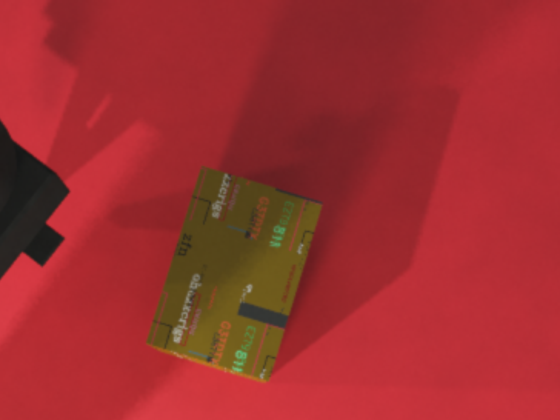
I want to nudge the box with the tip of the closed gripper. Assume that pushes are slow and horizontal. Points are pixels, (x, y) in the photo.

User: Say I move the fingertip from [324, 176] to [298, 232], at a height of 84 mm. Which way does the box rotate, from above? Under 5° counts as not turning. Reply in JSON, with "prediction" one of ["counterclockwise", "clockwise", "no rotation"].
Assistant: {"prediction": "clockwise"}
